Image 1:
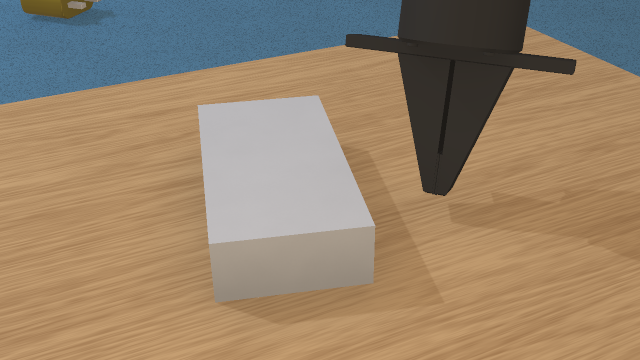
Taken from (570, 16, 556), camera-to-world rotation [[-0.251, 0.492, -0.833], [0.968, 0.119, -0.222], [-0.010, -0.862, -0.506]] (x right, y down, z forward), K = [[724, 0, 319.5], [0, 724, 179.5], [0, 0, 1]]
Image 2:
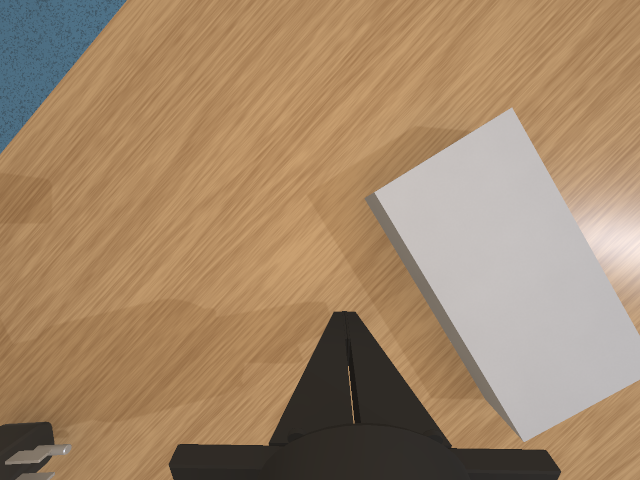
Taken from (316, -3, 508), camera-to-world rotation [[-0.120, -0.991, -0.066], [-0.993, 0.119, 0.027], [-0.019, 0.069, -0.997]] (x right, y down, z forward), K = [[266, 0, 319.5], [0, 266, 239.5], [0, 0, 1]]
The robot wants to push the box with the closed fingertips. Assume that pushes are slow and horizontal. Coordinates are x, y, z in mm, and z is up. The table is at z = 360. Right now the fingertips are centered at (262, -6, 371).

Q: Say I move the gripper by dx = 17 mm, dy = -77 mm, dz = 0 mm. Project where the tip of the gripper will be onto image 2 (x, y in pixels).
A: (488, 275)

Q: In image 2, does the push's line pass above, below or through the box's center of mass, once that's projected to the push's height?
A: Through it

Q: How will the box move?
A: It slides along with almost no turn.

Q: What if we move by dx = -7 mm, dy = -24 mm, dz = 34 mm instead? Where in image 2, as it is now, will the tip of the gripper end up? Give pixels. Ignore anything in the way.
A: (411, 366)
